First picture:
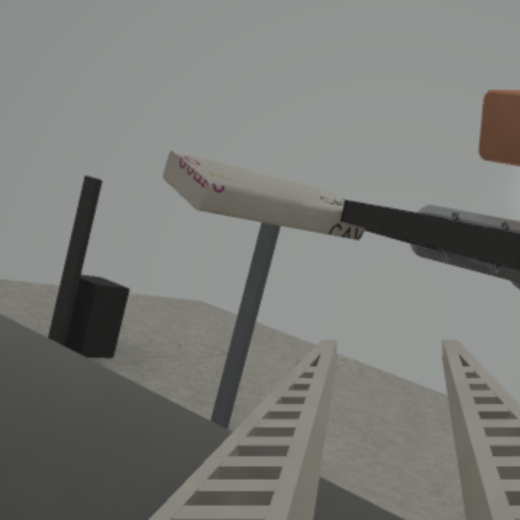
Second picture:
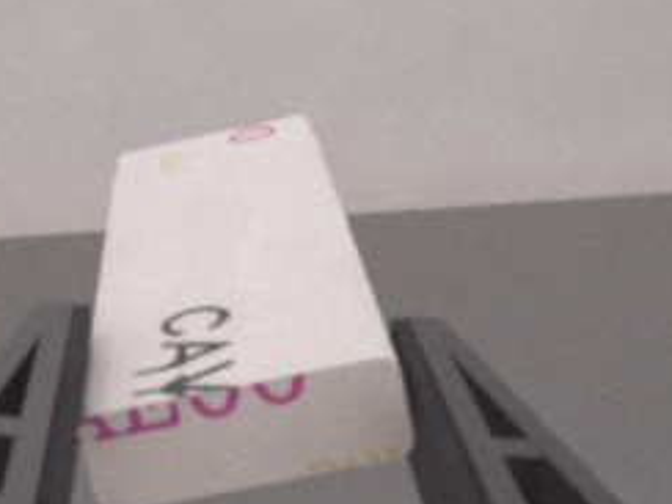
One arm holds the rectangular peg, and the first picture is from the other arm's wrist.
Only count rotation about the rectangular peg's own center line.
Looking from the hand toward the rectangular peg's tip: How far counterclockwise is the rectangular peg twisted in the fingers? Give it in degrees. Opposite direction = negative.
+15.7
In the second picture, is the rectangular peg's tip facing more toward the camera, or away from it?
away
